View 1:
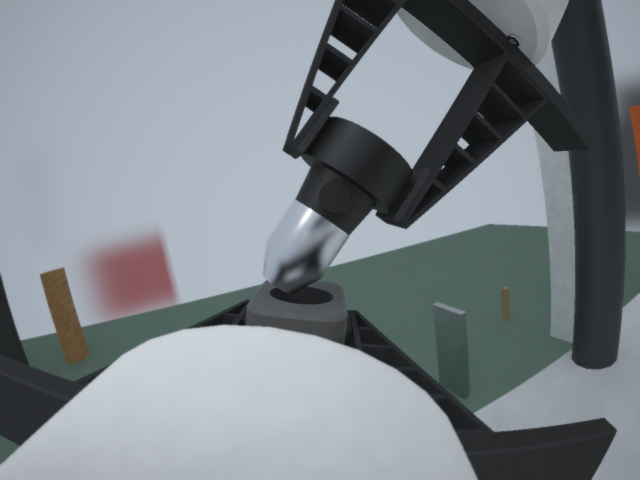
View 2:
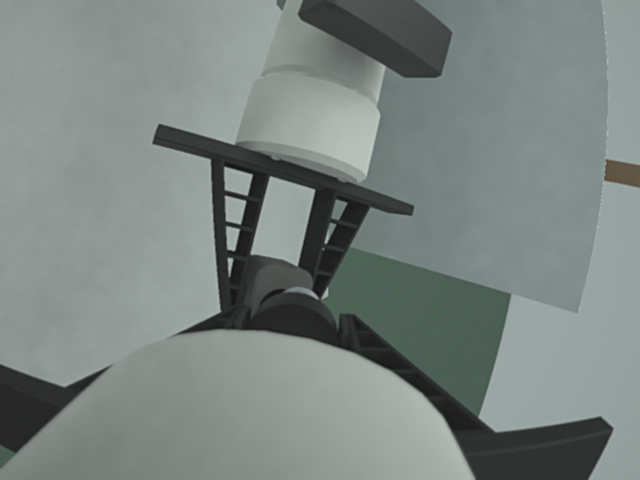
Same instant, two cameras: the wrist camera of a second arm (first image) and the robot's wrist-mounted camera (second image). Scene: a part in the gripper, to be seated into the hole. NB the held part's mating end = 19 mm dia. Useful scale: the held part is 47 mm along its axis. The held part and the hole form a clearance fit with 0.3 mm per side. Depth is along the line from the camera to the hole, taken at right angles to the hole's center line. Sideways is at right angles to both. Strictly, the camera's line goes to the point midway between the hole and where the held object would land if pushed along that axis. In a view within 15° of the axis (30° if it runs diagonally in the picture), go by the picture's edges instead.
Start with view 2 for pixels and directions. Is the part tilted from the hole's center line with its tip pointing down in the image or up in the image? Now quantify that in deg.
up, 18 degrees
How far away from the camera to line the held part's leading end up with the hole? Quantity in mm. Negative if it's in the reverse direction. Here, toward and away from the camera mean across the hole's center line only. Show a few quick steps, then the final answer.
View 2: tip at [299, 303], hole at [278, 310]
View 1: tip at [277, 283], hole at [301, 294]
Let g be the gap along the axis, d the offset away from view 2's camera, and s the offset downward in view 2
s ≈ -7.9 mm
In view 2 it looks 4.9 mm out along the axis: 0.5 g + 0.86 d + 0.04 s = 4.9
In view 1 it looks 2.4 mm out along the axis: 0.96 g + 0.14 d + 0.24 s = 2.4
Solving: g = 3.9 mm, d = 3.8 mm
Answer: -3.8
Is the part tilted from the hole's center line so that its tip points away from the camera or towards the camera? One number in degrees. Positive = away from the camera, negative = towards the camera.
23
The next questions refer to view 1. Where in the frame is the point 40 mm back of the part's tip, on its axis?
[354, 168]
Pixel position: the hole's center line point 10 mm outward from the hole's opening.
[304, 262]
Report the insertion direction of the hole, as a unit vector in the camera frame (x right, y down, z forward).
[-0.09, 0.98, 0.15]
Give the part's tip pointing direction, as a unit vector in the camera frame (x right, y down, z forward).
[-0.56, 0.83, 0.04]
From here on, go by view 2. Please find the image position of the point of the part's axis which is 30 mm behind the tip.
[294, 329]
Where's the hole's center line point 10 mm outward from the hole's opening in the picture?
[288, 317]
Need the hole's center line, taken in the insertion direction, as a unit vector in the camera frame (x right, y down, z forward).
[-0.47, -0.17, 0.87]
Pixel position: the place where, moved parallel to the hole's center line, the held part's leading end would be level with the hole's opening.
[295, 300]
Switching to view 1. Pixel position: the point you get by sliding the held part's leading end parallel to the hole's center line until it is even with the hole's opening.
[276, 297]
